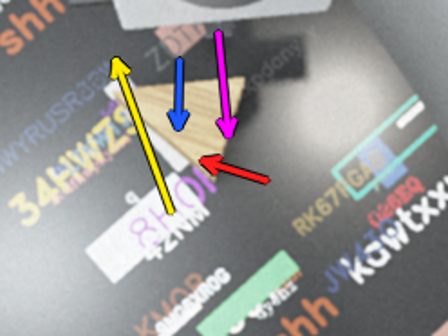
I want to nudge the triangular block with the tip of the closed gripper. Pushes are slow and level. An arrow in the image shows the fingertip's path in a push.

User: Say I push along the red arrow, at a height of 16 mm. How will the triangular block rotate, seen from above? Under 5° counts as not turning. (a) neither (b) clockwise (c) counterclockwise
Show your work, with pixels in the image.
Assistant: The push goes from (266, 180) to (203, 161).
In the image, it goes mostly left.
The center of mass is at (190, 119).
The push's line passes below the center of mass.
Pushing left, below the center of mass, turns it clockwise.
Answer: b
